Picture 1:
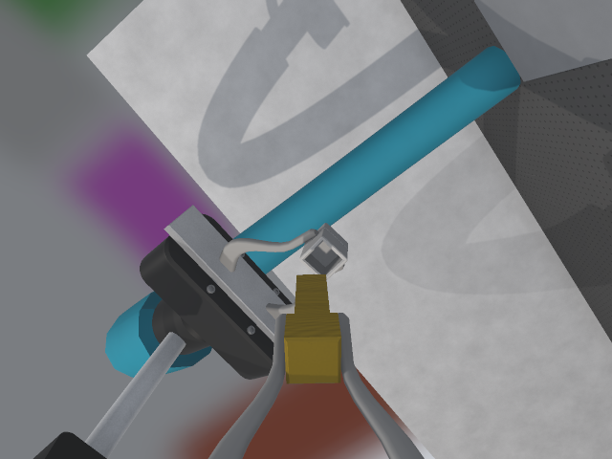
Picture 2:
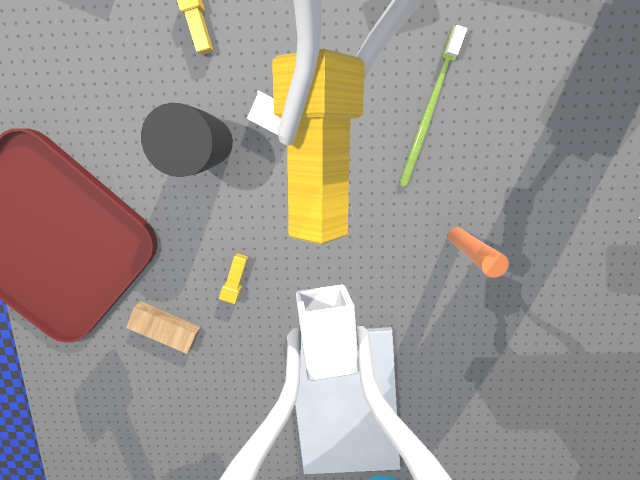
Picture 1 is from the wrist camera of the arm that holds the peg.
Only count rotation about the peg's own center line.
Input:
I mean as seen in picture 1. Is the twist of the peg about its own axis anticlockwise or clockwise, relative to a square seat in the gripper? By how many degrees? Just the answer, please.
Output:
0°
